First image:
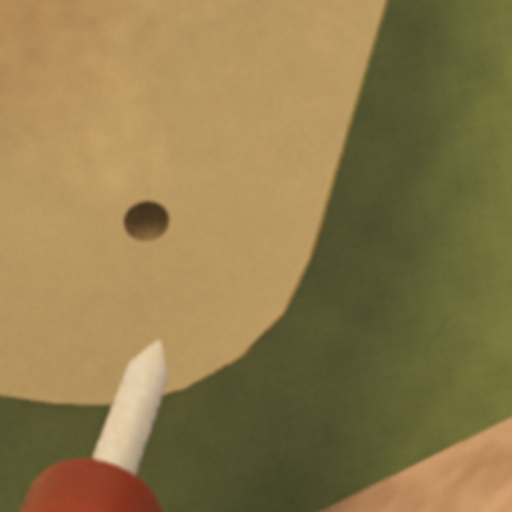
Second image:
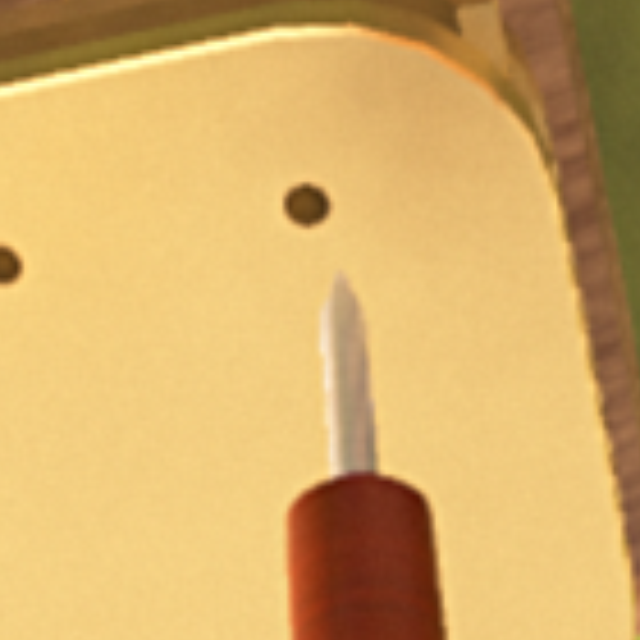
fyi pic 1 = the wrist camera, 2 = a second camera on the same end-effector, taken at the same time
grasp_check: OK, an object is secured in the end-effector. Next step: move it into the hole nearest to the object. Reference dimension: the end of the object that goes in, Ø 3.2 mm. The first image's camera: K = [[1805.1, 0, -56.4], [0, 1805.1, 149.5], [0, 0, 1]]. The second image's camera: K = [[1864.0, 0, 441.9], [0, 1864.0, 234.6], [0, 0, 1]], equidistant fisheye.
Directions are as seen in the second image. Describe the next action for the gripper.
Tilt the object's back end 7.4 degrees left and 14.7 degrees toward the camera, pivoting on its tip. Move the object 3 mm left and 2 mm away from the camera. Then slide it straight in.

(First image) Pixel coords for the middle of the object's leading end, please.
(158, 342)

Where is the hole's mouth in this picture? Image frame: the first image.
(146, 221)

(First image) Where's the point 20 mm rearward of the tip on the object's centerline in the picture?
(105, 488)

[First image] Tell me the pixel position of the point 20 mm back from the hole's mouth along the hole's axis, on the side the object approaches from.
(174, 348)

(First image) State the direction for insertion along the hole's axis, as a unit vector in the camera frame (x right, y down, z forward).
[0.00, -0.43, 0.90]

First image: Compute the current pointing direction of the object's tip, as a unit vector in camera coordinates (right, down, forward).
[0.28, -0.40, 0.87]

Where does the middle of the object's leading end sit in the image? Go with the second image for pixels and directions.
(340, 271)

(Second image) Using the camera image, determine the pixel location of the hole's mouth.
(306, 205)

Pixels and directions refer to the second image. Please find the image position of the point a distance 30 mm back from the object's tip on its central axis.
(365, 602)

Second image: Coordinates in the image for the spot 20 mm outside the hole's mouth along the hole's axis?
(288, 326)

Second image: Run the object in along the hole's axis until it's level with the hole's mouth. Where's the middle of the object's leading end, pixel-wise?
(348, 193)

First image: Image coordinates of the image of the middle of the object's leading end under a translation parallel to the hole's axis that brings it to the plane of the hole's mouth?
(141, 257)

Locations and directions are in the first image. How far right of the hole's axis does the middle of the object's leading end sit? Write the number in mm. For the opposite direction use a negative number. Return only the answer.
-1
